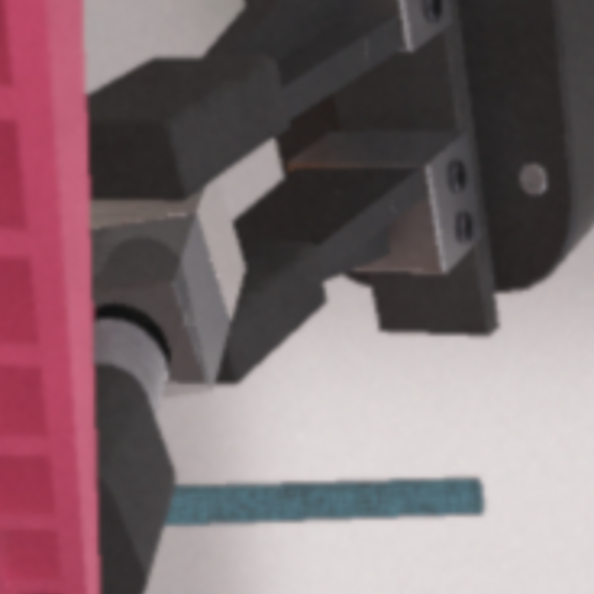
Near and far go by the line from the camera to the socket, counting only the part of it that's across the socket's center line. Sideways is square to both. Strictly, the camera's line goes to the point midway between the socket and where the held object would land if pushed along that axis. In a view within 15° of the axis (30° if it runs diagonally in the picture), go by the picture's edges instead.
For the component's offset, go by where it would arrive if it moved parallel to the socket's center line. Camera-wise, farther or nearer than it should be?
Nearer

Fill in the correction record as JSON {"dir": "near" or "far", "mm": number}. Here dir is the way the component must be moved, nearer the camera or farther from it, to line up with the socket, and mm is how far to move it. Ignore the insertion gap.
{"dir": "far", "mm": 8.0}

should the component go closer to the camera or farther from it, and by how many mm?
farther from the camera, 8.0 mm
